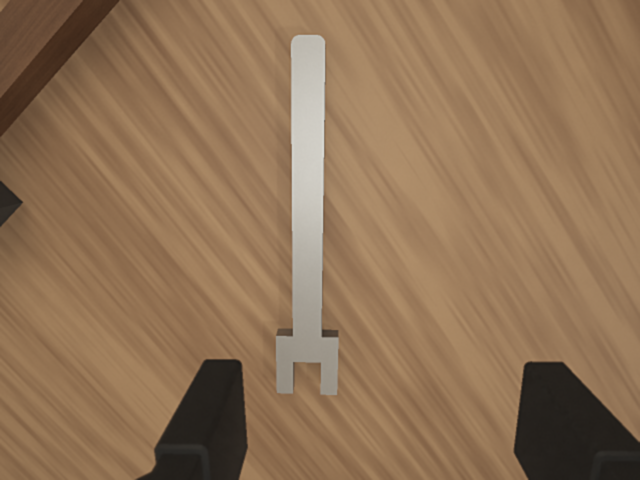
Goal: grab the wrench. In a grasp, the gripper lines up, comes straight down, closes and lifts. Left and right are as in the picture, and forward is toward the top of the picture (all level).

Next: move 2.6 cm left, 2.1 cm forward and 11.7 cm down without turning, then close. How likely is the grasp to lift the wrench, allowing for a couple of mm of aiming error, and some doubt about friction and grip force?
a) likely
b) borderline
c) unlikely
c

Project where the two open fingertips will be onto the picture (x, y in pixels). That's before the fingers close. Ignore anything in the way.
[240, 217] and [371, 216]
